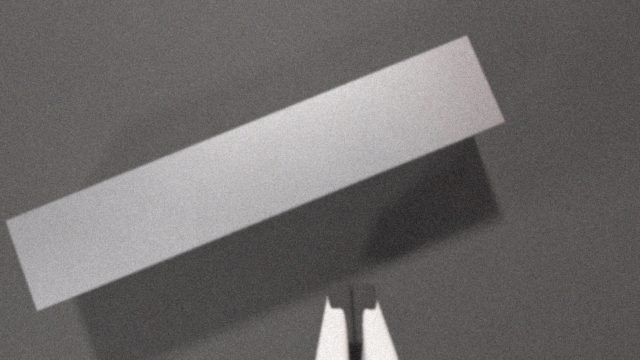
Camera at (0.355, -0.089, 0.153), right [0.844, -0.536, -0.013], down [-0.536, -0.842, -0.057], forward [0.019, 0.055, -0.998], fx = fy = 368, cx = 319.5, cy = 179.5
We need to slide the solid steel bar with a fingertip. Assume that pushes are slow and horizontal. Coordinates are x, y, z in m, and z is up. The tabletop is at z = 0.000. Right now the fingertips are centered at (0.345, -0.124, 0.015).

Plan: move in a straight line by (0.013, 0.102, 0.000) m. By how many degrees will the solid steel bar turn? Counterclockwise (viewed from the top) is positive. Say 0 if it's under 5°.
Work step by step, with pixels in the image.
The push goes from (350, 295) to (236, 49).
In the image, it goes mostly up.
The center of mass is at (261, 174).
The push's line passes right of the center of mass.
Pushing up, right of the center of mass, turns it counterclockwise.
Answer: 43

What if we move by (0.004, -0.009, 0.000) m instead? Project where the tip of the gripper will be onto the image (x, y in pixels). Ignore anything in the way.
(373, 309)
